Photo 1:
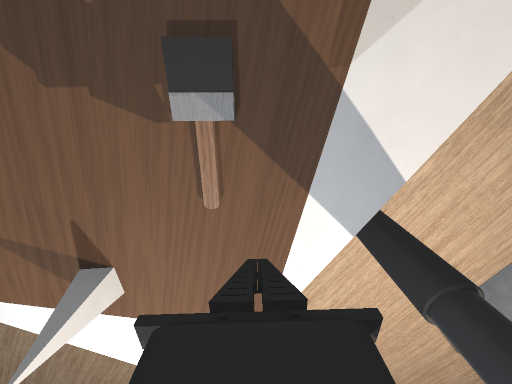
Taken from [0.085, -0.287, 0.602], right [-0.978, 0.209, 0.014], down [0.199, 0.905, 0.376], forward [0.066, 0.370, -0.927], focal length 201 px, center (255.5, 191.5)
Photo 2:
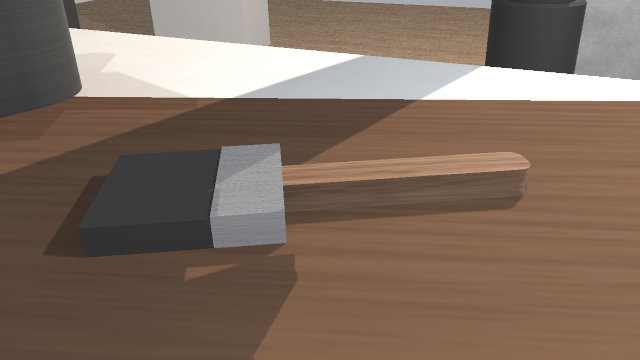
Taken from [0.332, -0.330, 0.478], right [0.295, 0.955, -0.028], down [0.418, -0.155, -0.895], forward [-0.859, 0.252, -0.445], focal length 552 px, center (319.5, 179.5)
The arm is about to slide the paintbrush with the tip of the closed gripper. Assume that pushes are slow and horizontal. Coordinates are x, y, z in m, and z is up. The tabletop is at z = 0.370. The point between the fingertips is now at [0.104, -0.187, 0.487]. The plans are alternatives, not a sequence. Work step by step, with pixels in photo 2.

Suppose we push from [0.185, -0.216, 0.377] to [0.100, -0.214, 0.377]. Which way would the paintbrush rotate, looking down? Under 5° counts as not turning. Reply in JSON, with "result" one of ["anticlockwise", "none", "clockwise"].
Center of mass: [267, 189]
Path: [509, 211] to [410, 130]
Looking along the push, its line passes 0.080 m right of the center of mass.
Pushing on the right turns it counterclockwise.
Answer: {"result": "anticlockwise"}

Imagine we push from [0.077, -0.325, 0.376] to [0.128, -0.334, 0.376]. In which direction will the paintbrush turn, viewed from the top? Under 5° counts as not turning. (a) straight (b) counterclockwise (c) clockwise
Center of mass: [267, 189]
Path: [179, 146] to [165, 196]
Looking along the push, its line passes 0.040 m right of the center of mass.
Pushing on the right turns it counterclockwise.
Answer: b

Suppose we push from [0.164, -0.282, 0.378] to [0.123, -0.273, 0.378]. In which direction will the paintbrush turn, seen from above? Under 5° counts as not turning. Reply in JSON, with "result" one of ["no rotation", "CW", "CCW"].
Center of mass: [267, 189]
Path: [317, 213] to [308, 165]
Looking along the push, its line passes 0.018 m right of the center of mass.
Pushing on the right turns it counterclockwise.
Answer: {"result": "CCW"}
